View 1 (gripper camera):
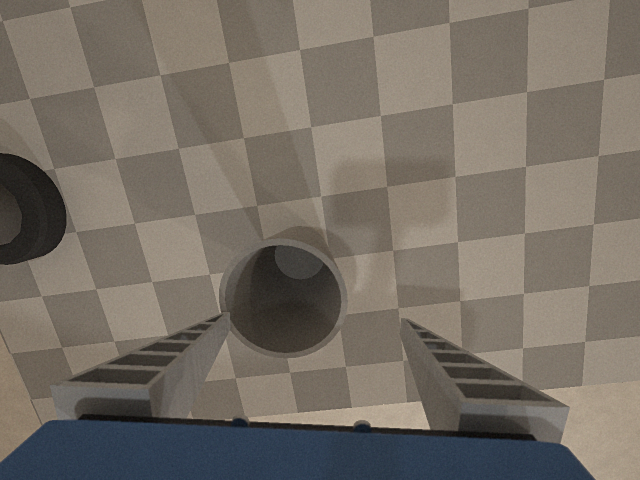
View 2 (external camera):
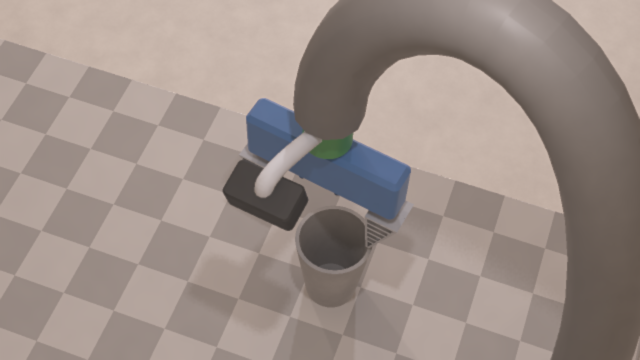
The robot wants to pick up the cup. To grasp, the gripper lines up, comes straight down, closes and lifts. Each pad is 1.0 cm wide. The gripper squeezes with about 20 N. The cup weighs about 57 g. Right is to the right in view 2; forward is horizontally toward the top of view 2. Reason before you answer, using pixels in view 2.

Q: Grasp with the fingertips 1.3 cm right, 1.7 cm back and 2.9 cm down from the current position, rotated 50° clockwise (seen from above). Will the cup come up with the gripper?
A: Open fingertips: (327, 209) and (346, 296)
Their height above the table: 6.5 cm
Way in: clear.
The fingers overlap it by 2.6 cm from their tips.
Width at the pads: 6.9 cm
Once gripped, the pads press on it head-on.
Weight: about 57 g
Center of mass: (332, 263), 0.4 cm horizontally from the middle of where it's gripped
The pads can hold that.
Answer: Yes
